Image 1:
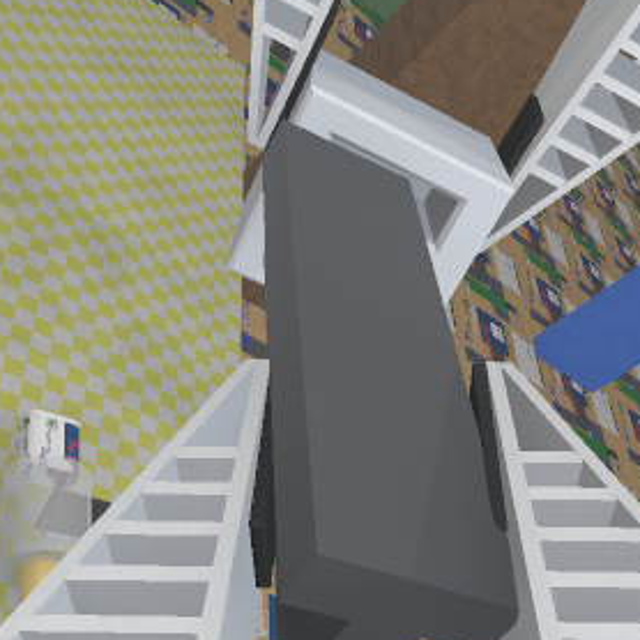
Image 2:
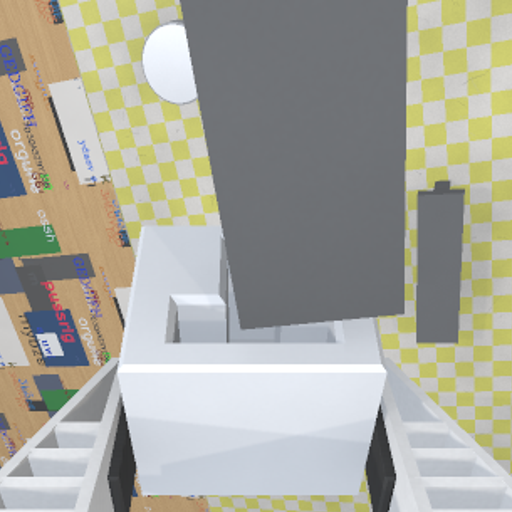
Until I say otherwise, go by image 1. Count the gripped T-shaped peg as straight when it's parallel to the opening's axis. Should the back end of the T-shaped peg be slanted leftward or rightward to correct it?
It should be slanted leftward.
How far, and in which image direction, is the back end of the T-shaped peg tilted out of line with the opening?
4° to the right
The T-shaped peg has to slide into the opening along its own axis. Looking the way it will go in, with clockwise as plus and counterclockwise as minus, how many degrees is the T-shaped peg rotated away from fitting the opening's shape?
+2°
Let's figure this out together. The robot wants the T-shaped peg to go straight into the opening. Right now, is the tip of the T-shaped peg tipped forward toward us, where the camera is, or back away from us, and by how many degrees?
Forward toward us, 11 degrees.
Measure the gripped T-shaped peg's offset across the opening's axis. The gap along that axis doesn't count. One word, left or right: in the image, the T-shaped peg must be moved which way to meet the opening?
right
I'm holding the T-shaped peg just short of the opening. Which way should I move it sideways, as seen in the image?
Right.
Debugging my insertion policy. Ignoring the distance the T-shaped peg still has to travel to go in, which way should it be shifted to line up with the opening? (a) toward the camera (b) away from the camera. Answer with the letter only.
b
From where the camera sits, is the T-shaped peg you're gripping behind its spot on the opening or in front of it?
In front
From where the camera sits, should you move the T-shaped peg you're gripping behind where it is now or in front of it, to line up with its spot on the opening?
Behind
